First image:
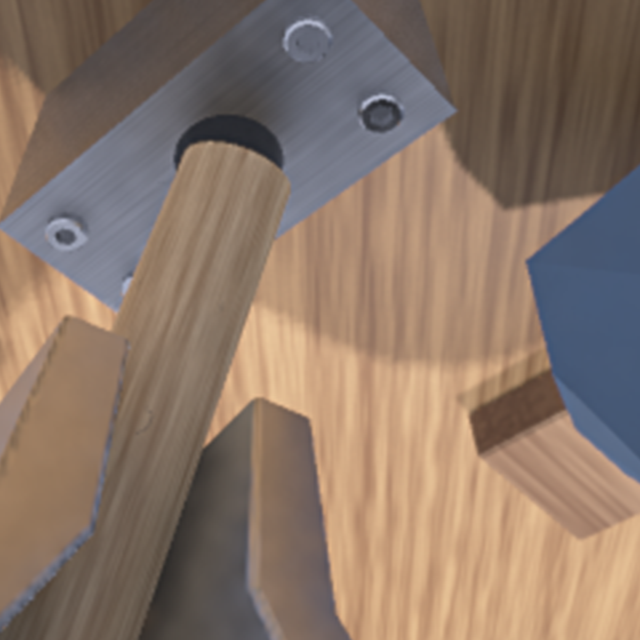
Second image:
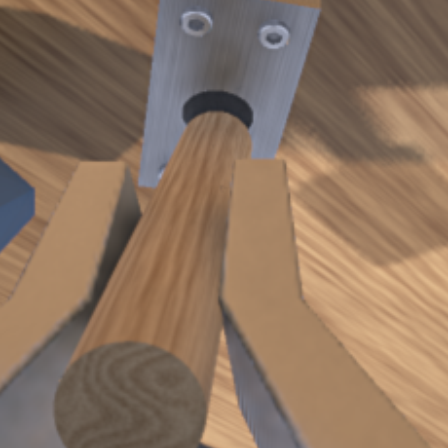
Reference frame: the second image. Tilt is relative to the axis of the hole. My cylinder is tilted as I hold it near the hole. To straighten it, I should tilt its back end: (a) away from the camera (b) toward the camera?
a

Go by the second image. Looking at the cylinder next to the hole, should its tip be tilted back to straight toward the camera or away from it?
Its tip should be tilted back toward the camera.

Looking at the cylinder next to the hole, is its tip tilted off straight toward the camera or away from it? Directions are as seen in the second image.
Its tip is tilted off away from the camera.

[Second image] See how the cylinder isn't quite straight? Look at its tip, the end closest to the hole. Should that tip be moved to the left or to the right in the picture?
Left

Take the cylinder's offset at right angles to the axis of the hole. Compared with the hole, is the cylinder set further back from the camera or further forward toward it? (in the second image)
Further back

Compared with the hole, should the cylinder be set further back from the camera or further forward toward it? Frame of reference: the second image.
Further forward

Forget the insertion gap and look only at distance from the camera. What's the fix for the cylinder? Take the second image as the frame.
Move it toward the camera.
